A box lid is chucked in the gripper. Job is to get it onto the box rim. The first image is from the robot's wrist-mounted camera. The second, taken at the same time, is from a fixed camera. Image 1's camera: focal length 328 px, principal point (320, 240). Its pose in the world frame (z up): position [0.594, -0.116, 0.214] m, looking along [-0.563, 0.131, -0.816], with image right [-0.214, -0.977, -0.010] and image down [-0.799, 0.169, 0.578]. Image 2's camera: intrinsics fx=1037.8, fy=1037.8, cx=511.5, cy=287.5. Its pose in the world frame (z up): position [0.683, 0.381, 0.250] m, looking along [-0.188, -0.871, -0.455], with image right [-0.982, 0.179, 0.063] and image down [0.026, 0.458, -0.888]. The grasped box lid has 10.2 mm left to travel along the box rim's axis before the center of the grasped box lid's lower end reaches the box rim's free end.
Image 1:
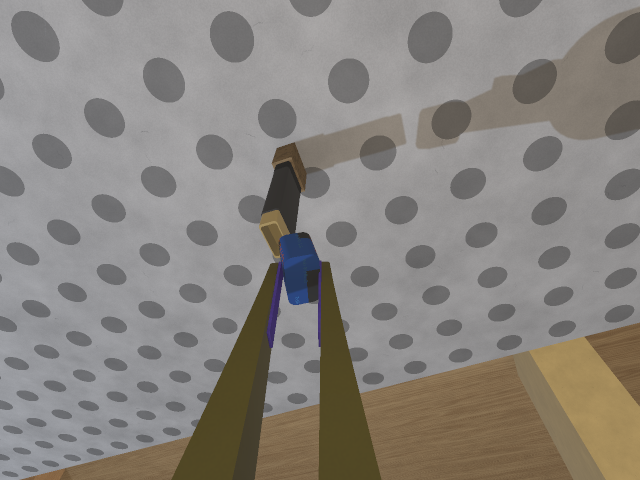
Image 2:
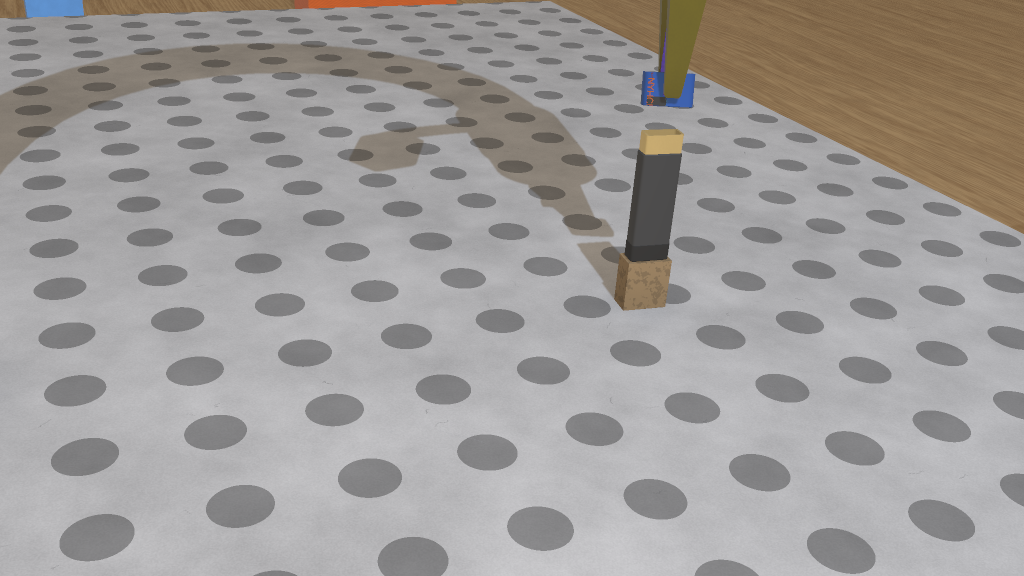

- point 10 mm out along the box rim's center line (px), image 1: (272, 253)
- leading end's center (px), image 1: (296, 256)

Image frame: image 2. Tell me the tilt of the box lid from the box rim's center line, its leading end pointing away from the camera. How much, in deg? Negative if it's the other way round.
-14
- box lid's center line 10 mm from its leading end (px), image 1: (300, 271)

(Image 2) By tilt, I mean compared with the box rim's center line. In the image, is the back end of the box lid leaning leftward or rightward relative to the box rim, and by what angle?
Leftward, 3°

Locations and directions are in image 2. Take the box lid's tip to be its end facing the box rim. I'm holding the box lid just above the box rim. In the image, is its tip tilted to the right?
Yes
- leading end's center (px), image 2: (666, 106)
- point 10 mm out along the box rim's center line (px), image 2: (665, 112)
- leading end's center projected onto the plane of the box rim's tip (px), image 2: (663, 126)

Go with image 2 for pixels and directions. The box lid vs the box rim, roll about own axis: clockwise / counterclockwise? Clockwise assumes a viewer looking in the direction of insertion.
clockwise
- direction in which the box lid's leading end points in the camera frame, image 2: [-0.05, 0.97, 0.22]
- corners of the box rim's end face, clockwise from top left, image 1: (257, 225), (276, 220), (292, 254), (275, 258)
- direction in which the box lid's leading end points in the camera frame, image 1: [-0.23, -0.54, 0.81]

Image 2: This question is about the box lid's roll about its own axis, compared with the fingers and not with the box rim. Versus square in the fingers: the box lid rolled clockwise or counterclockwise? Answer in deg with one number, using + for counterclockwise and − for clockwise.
0
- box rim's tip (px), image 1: (275, 240)
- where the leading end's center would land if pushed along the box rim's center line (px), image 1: (297, 243)
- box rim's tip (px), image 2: (662, 132)
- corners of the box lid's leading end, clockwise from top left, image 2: (639, 104), (688, 106), (693, 108), (643, 105)

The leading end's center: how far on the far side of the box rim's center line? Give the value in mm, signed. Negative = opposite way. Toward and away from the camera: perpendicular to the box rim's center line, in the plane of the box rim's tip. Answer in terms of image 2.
+10

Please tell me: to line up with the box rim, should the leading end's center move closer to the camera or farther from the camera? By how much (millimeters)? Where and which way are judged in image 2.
10 mm closer

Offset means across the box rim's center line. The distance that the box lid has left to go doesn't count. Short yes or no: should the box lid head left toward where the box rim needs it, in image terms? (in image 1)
Yes

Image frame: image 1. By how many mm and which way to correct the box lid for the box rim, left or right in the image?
10 mm left

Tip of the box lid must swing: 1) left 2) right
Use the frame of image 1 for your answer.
2
